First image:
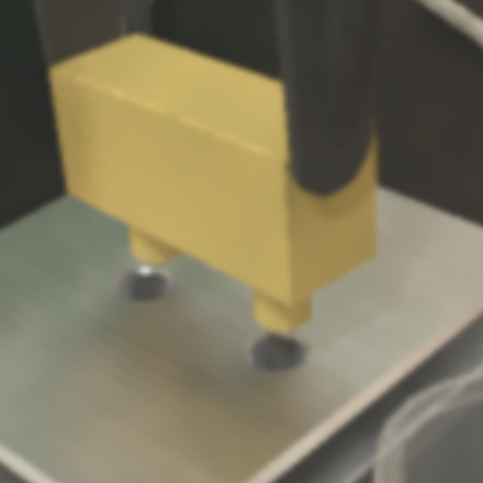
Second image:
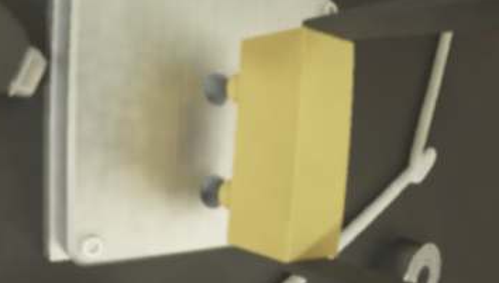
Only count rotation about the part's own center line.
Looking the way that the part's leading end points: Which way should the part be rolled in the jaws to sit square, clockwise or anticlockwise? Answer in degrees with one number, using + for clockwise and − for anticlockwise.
0

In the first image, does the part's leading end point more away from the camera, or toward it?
away
